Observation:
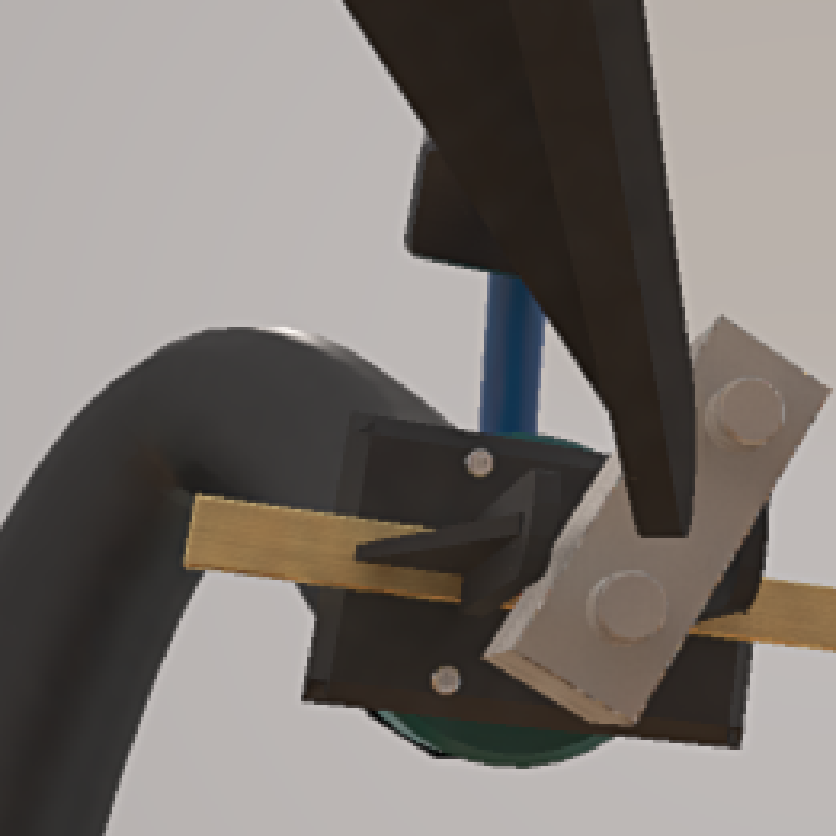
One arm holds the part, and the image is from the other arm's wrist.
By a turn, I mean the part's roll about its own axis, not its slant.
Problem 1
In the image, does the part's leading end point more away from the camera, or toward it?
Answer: Toward

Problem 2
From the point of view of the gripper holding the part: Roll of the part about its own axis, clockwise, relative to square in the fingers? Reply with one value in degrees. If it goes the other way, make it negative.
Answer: -24

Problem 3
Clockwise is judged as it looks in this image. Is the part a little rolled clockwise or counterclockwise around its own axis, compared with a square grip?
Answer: Clockwise

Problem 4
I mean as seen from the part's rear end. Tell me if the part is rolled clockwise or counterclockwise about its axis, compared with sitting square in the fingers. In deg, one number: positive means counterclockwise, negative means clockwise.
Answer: 24
